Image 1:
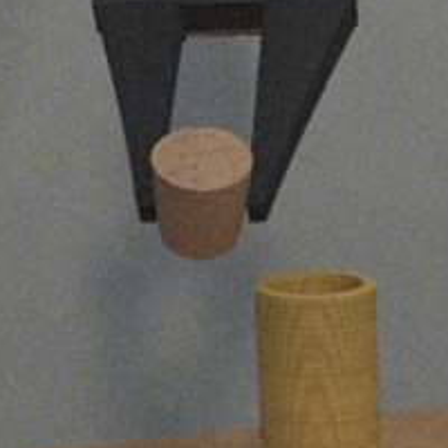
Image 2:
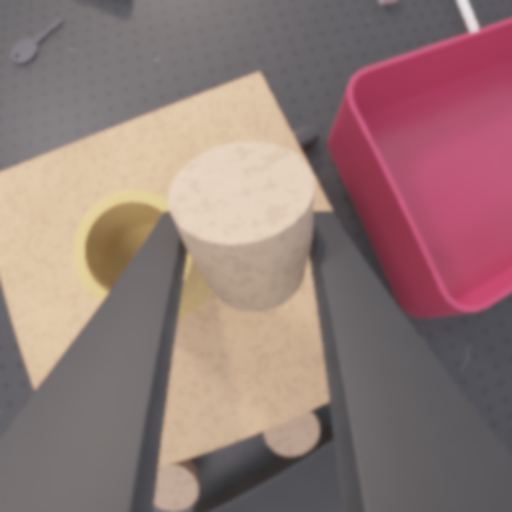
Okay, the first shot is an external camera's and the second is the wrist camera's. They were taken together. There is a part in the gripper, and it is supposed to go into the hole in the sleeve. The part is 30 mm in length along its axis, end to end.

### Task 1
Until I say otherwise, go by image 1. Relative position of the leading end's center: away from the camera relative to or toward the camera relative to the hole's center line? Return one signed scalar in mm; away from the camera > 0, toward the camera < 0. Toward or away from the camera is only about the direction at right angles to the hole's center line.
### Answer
11.5

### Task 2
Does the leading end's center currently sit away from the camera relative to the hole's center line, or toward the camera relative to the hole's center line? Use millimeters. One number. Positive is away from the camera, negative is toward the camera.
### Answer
11.5

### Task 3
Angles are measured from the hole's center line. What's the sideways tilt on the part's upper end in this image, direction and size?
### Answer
Right, 3.8°

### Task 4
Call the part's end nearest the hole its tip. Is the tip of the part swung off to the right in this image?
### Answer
No.

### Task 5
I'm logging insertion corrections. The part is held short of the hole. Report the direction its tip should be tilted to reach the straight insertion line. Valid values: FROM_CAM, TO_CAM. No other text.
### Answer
TO_CAM
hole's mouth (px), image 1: [315, 283]
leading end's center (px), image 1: [199, 233]
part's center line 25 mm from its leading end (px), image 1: [201, 170]
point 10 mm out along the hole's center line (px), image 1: [313, 250]
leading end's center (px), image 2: [256, 271]
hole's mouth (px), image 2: [131, 249]
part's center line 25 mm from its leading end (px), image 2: [243, 202]
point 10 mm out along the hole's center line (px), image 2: [122, 242]
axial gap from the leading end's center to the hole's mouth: 13.9 mm
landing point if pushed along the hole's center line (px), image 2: [255, 277]
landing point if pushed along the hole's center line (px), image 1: [201, 277]
